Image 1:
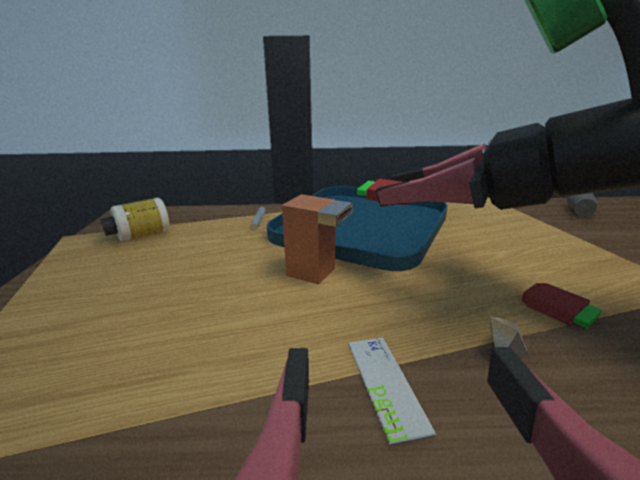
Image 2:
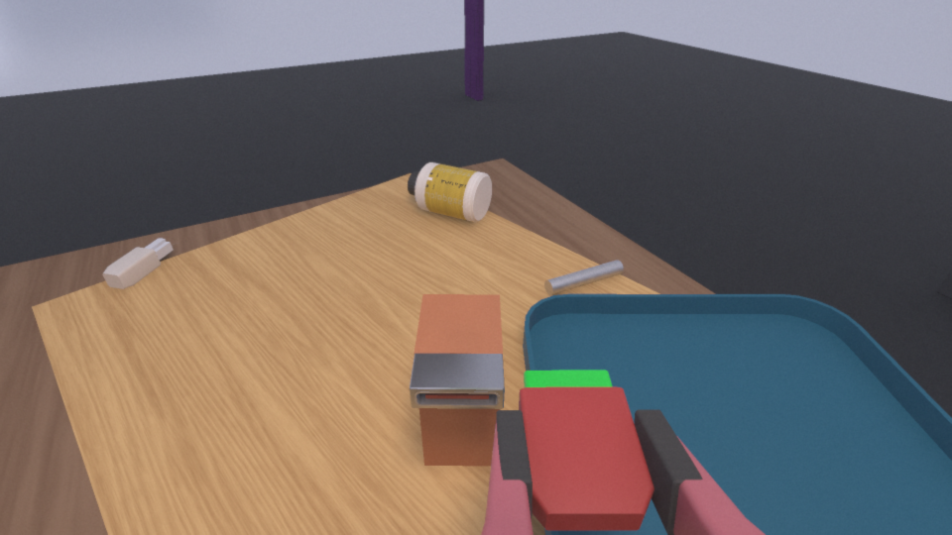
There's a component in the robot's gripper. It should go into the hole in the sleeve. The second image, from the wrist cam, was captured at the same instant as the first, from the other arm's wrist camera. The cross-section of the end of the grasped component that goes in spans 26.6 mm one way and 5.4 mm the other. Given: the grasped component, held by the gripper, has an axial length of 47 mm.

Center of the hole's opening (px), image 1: [344, 214]
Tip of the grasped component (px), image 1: [362, 187]
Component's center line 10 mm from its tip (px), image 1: [373, 189]
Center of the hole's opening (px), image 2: [457, 399]
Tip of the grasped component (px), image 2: [565, 375]
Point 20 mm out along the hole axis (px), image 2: [454, 451]
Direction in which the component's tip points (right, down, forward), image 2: [0.01, -0.57, 0.82]
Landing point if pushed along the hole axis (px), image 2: [564, 372]
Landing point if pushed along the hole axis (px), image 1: [361, 187]

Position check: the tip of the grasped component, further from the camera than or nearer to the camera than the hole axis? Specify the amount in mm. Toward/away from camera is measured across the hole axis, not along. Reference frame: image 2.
Nearer, 10.1 mm

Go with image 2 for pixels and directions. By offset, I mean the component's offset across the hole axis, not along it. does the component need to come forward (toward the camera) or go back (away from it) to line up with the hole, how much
back, 10.1 mm

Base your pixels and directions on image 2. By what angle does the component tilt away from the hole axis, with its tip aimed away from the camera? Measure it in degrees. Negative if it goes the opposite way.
-0.1

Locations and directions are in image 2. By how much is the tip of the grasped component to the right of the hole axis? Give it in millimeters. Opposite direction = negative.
35.8

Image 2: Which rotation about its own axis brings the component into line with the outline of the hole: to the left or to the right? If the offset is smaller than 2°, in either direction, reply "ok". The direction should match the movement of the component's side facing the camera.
ok

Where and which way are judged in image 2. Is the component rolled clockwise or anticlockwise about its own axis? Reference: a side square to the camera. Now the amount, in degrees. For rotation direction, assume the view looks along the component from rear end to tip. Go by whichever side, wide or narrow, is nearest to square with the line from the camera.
Clockwise, 12.6°

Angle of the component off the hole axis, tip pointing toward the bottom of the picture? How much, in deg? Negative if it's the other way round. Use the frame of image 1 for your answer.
-0.1

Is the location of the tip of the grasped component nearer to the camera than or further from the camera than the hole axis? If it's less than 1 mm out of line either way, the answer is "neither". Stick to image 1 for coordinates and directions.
Further

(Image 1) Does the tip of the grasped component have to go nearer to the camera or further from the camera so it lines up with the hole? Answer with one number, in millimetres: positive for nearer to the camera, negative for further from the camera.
27.9

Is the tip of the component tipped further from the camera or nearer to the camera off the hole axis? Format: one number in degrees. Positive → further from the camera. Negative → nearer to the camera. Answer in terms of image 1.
0.0
